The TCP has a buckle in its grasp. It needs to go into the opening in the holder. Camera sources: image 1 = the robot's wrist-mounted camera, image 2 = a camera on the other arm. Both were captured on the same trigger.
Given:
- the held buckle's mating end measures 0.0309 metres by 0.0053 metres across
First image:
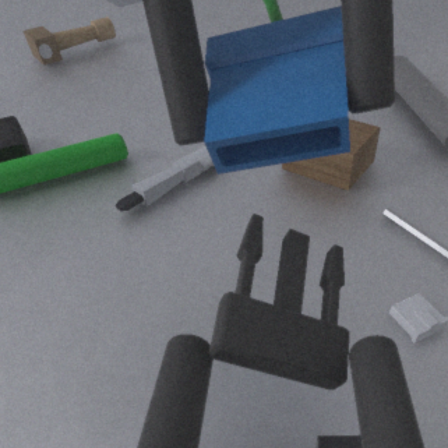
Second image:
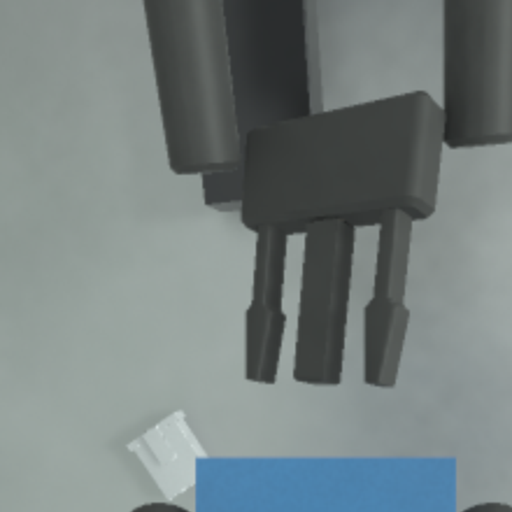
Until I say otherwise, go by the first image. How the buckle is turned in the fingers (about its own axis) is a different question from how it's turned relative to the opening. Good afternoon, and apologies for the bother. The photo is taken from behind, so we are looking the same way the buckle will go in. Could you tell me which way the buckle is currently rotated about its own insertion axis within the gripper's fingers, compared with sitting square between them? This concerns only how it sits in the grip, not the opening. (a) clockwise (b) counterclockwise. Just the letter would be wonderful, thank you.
a
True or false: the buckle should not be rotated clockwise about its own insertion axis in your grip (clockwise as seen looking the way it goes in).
True
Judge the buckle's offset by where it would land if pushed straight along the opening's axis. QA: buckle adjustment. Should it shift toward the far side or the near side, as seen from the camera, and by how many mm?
Near side, 18 mm
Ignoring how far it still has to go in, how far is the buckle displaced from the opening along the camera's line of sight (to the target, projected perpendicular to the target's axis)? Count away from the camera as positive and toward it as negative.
+18 mm
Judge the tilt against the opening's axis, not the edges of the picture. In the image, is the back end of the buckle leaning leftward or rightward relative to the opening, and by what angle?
Leftward, 6°
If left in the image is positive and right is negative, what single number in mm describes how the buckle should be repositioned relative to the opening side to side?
+5 mm
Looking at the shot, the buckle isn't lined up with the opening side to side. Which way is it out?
Right
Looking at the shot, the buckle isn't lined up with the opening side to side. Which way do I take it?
Left
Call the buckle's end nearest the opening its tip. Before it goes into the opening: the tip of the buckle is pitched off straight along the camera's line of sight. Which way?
Away from the lens
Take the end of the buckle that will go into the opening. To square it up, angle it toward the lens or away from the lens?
Toward the lens
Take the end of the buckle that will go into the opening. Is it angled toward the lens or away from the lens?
Away from the lens
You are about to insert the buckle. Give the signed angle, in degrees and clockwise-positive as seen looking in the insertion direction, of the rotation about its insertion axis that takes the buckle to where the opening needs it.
-34°
